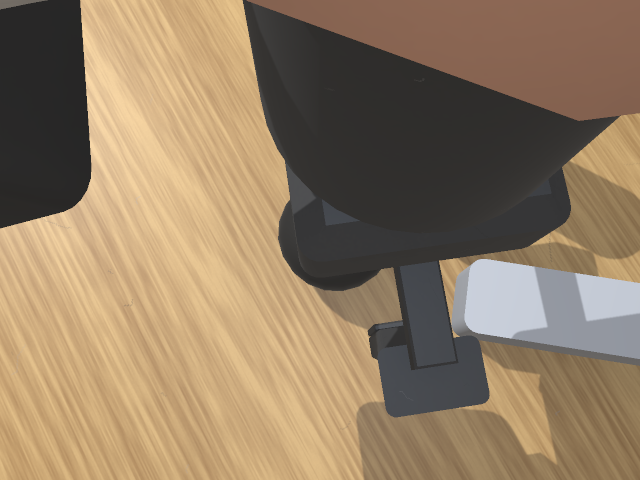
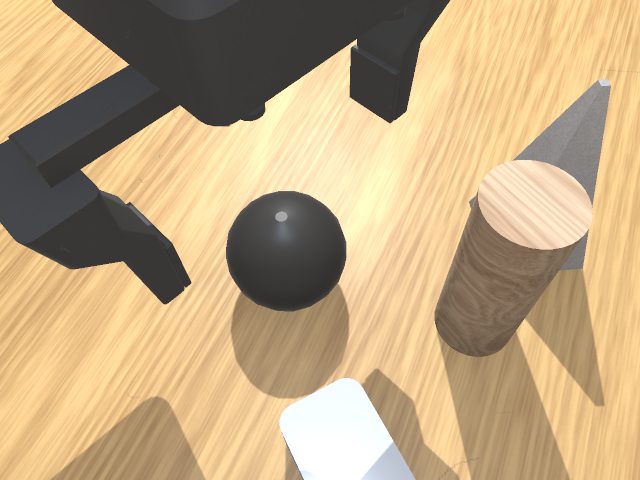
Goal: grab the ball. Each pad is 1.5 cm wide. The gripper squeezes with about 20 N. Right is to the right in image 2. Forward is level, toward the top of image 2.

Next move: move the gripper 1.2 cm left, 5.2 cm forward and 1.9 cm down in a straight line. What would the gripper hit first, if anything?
Nothing
